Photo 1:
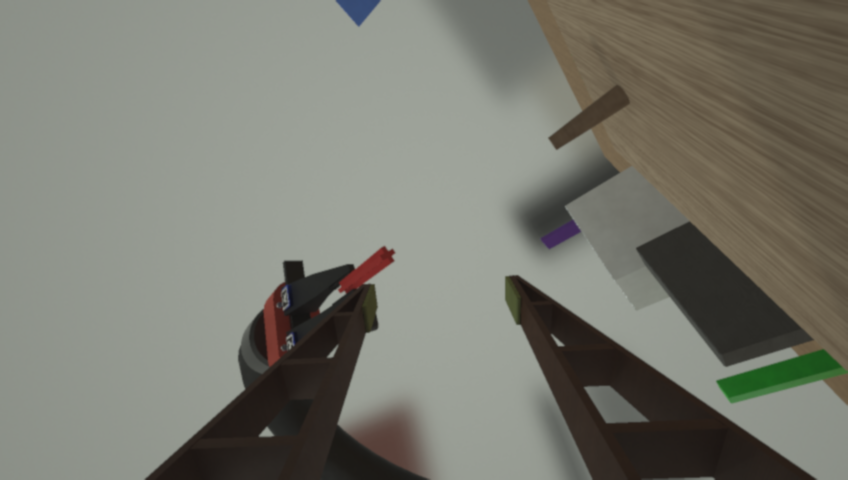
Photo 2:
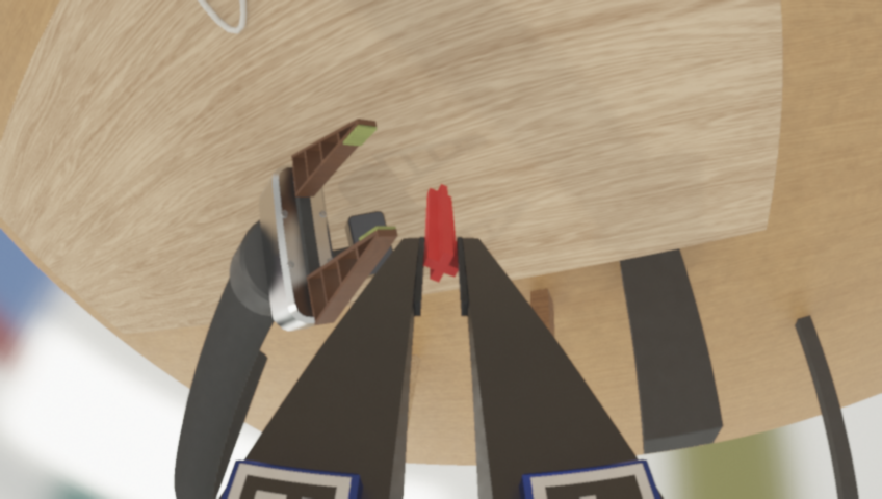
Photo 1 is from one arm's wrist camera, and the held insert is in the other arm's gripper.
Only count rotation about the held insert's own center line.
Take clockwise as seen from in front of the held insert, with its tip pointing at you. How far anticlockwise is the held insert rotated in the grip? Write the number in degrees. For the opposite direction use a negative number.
+24
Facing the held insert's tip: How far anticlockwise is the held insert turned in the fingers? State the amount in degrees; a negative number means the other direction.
+24
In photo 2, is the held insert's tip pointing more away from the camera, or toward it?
away
